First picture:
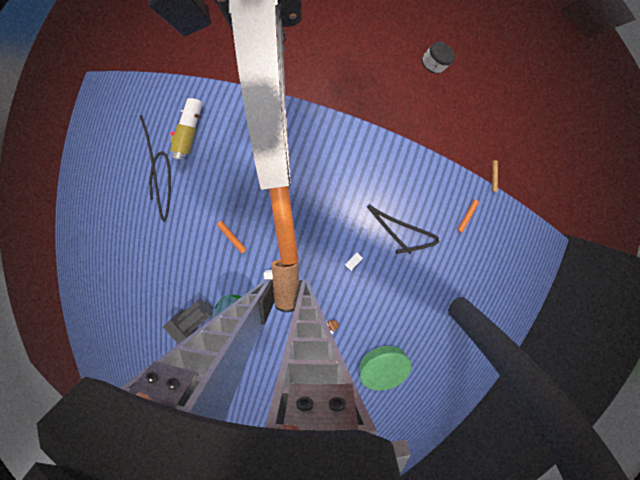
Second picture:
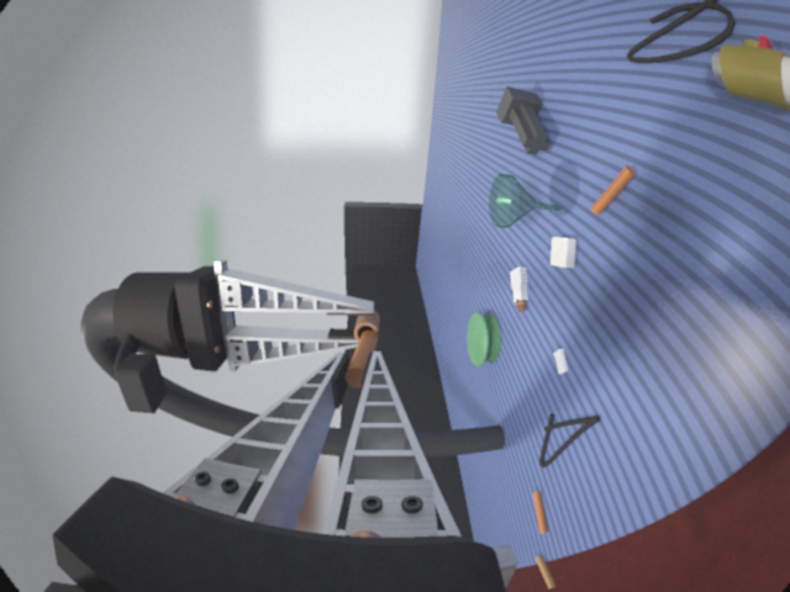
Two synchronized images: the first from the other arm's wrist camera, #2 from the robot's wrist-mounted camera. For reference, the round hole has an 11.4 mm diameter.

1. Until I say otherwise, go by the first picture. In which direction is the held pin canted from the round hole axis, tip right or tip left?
right
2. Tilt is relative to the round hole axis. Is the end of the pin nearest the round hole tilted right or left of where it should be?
right
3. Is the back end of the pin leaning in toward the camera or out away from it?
toward
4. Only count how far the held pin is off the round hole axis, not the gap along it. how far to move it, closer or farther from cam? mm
closer, 1.6 mm
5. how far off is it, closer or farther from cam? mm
farther, 1.6 mm
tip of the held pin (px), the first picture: [289, 260]
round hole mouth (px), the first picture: [284, 263]
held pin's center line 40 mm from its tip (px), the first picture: [279, 194]
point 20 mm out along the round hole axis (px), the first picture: [283, 230]
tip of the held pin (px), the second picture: [369, 338]
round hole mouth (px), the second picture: [366, 333]
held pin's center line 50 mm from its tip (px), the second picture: [358, 370]
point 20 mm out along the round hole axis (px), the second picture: [364, 347]
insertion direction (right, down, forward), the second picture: [-0.04, -0.28, 0.96]
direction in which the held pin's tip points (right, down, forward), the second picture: [0.01, -0.17, 0.99]
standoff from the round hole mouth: 0.7 mm
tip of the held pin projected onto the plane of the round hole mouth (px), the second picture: [369, 337]
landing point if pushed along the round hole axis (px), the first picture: [290, 262]
